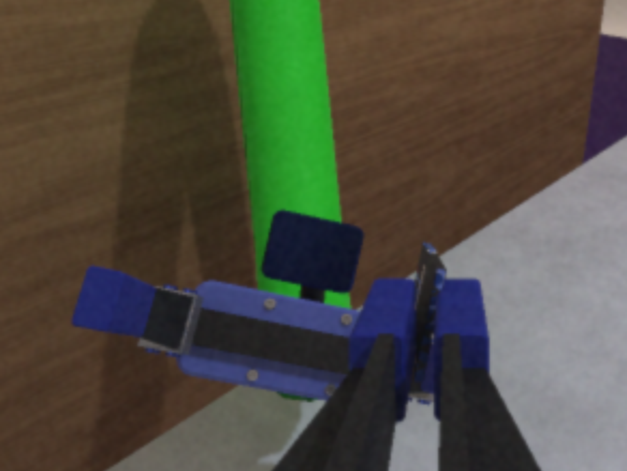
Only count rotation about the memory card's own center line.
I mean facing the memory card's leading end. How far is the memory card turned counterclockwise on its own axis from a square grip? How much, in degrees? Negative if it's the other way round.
12

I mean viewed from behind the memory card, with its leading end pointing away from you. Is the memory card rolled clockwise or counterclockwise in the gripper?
clockwise
